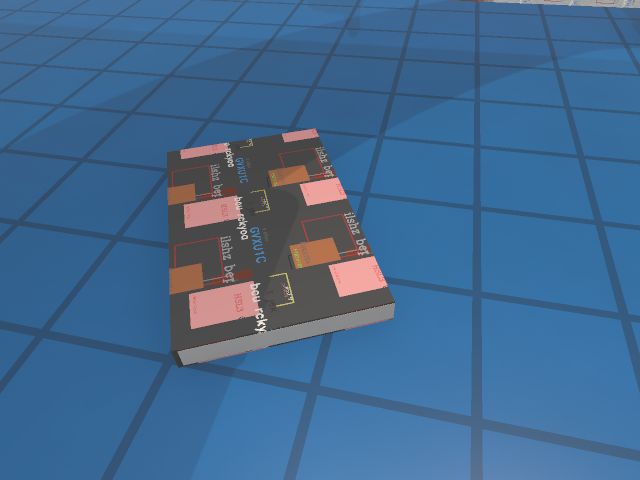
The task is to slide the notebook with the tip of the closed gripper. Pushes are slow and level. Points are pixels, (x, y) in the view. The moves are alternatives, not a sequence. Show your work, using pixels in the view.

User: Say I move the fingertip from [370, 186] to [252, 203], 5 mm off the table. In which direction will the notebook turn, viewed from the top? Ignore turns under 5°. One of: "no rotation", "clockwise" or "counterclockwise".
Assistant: Center of mass: [261, 222]
Looking along the push, its line passes 16 mm right of the center of mass.
Pushing on the right turns it counterclockwise.
Answer: counterclockwise

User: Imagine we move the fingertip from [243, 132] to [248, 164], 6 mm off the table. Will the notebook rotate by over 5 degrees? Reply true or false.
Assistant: Center of mass: [261, 222]
Looking along the push, its line passes 1 mm right of the center of mass.
That leaves almost no lever to turn it.
Answer: false
